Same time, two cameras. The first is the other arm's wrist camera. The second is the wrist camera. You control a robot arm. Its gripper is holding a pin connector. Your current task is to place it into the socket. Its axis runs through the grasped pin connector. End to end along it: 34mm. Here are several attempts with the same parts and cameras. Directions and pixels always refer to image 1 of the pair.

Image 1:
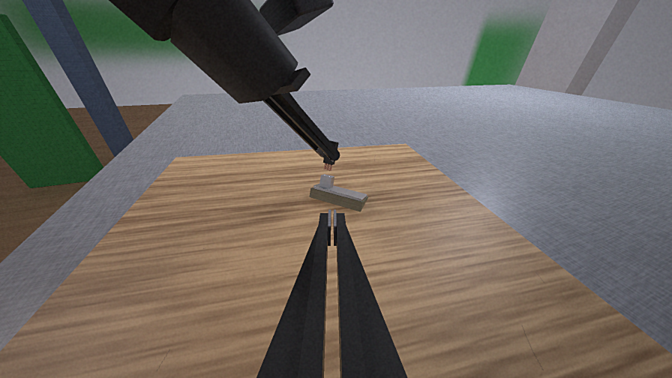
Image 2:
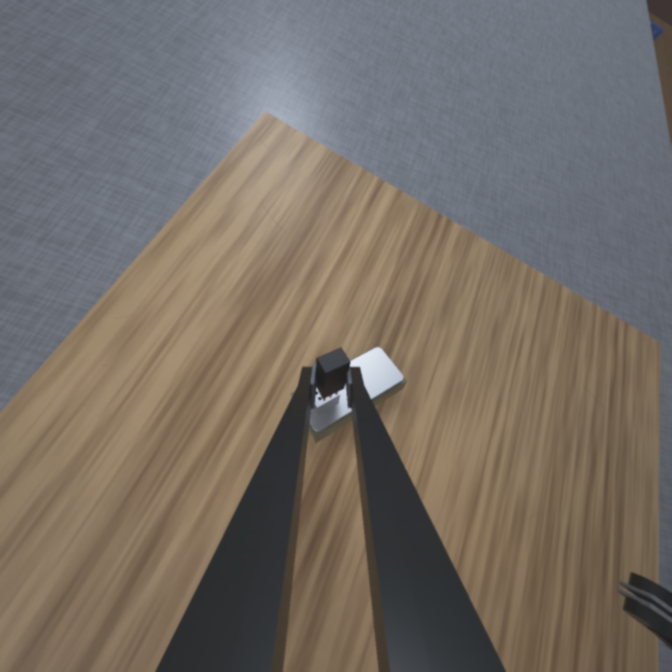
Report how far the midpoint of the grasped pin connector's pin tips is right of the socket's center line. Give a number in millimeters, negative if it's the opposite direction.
-1.6
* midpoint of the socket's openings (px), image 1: (327, 175)
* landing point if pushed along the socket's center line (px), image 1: (326, 176)

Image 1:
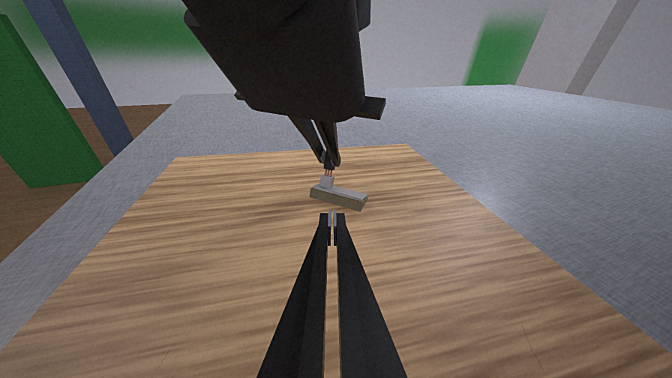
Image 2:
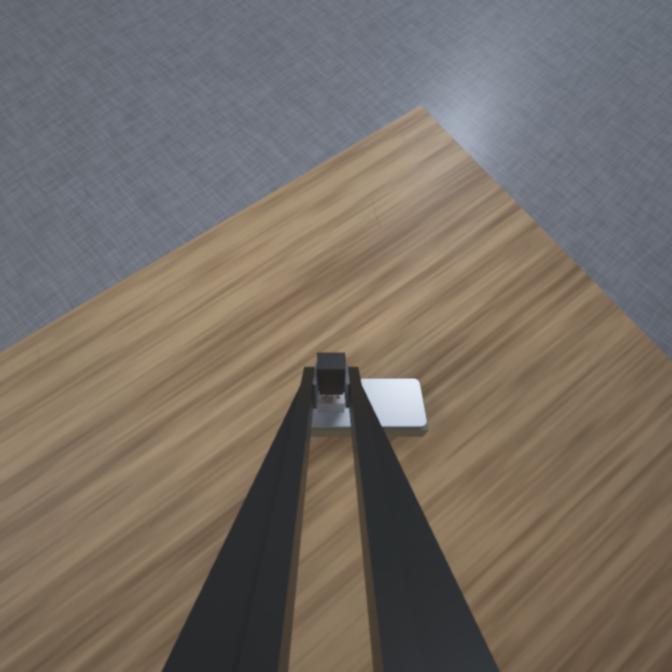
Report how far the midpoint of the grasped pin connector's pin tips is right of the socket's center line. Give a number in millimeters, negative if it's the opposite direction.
0.0
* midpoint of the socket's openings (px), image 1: (327, 175)
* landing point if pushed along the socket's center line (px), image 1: (327, 175)

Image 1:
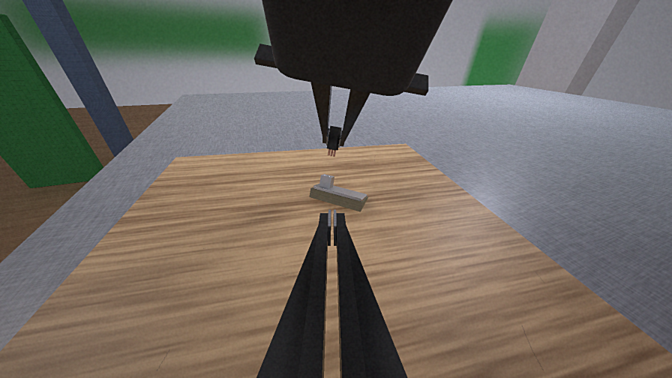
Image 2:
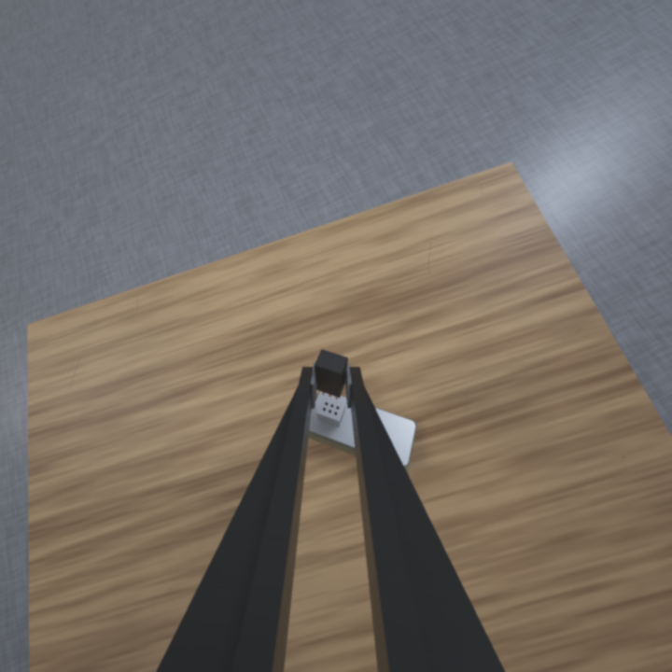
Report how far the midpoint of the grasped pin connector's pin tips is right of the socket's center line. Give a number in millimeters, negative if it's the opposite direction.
0.1
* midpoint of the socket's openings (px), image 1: (327, 175)
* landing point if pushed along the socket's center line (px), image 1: (328, 175)
